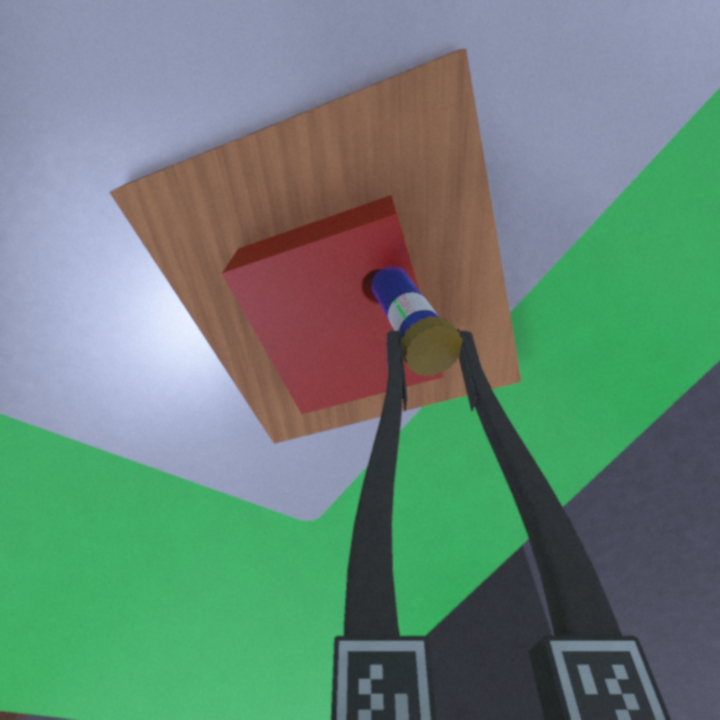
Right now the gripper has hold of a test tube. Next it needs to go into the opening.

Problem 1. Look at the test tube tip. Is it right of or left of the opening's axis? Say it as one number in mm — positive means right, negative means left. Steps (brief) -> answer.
Tip at (389, 282), opening at (380, 286)
Gap along the axis ≈ 8.1 mm
Pushed straight in, it lands at (388, 274)
Its miss has a component of 9.1 px right
Scale that way ≈ 2.31 px/mm
Offset = 9.1 / 2.31 = 3.9 mm
=> 3.9
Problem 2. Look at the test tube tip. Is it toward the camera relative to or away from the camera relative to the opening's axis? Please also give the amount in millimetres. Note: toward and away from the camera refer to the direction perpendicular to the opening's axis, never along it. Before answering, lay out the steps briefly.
Tip at (389, 282), opening at (380, 286)
Gap along the axis ≈ 8.1 mm
Pushed straight in, it lands at (388, 274)
Its miss has a component of 11.5 px toward the camera
Scale that way ≈ 2.11 px/mm
Offset = 11.5 / 2.11 = 5.5 mm
=> Toward, 5.5 mm
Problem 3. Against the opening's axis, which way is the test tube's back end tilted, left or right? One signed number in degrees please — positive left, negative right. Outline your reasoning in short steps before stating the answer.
Tip at (389, 282)
50 mm back along its center line: (432, 348)
If it were straight, that would be at (397, 349)
The difference has a component of 35.5 px right
At about 3.14 px/mm, that's 35.5 / 3.14 = 11.3 mm
Its back end leans asin(11.3 / 50) = 13° that way, so its tip points left
=> -13
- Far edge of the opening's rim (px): (382, 303)
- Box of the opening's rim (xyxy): [361, 269, 398, 303]
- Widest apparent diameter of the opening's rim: 37 px
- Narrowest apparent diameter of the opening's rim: 33 px
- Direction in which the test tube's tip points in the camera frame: [-0.23, -0.56, 0.80]
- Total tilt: 13 degrees
